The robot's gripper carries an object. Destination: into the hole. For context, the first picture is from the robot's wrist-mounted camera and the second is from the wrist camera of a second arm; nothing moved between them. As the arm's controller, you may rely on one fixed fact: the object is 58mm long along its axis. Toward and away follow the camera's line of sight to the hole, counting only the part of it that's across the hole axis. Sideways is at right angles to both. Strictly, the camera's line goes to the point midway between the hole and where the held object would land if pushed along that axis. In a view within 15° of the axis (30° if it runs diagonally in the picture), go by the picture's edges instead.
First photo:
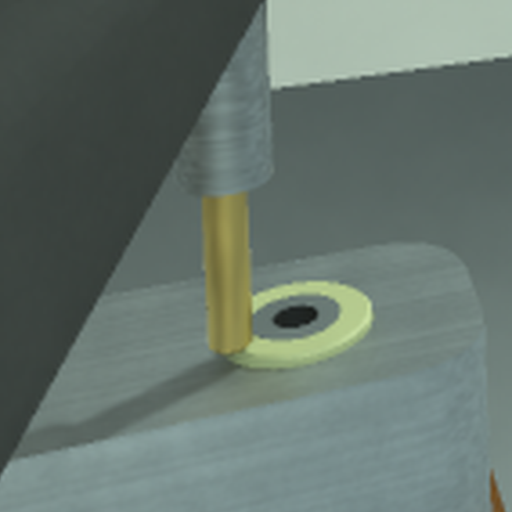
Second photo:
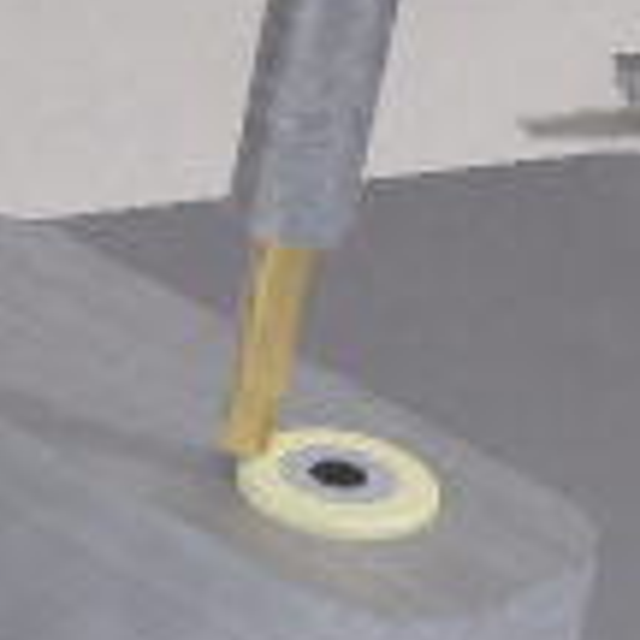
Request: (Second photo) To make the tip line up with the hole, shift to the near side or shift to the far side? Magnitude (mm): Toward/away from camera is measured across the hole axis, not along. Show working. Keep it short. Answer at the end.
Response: The second photo: tip at (241, 450), hole at (338, 474)
The first photo: tip at (231, 347), hole at (295, 317)
Let g be the gap along the axis, d the offset away from the second photo's camera, and s the offset to the right in the second photo
s ≈ -7.1 mm
In the second photo it looks 0.5 mm out along the axis: 0.89 g + 0.46 d + 0.01 s = 0.5
In the first photo it looks -5.9 mm across the axis (right is positive): -0.66 d + 0.75 s = -5.9
Solving: g = 0.2 mm, d = 0.9 mm
=> Near side, 0.9 mm

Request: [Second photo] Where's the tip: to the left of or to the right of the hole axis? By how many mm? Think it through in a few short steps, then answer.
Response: Tip at (241, 450), hole at (338, 474)
Gap along the axis ≈ 0.2 mm
Pushed straight in, it lands at (241, 453)
Its miss has a component of 99.6 px left
Scale that way ≈ 14.05 px/mm
Offset = 99.6 / 14.05 = 7.1 mm
=> Left, 7.1 mm

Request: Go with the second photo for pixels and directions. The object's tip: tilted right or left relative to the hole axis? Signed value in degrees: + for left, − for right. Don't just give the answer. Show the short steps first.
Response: Tip at (241, 450)
30 mm back along its center line: (321, 58)
If it were straight, that would be at (300, 55)
The difference has a component of 20.6 px right
At about 14.9 px/mm, that's 20.6 / 14.9 = 1.4 mm
Its back end leans asin(1.4 / 30) = 3° that way, so its tip points left
=> +3

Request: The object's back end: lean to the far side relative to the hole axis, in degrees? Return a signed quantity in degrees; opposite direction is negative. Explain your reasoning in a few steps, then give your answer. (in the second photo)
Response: Tip at (241, 450)
30 mm back along its center line: (321, 58)
If it were straight, that would be at (300, 55)
The difference has a component of 1.5 px to the far side
At about 5.39 px/mm, that's 1.5 / 5.39 = 0.3 mm
Its back end leans asin(0.3 / 30) = 1° that way, so its tip points to the near side
=> +1
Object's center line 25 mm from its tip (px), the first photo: (220, 108)
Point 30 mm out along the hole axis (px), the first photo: (275, 41)
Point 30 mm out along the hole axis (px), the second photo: (403, 80)
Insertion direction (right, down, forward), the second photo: [-0.14, 0.85, 0.51]
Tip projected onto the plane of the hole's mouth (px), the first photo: (231, 349)

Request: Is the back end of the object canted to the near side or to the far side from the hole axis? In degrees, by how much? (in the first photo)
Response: Far side, 2°

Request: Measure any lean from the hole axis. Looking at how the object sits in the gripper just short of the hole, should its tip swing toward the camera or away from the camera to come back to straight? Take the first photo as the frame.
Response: Its tip should swing 2° away from the camera.
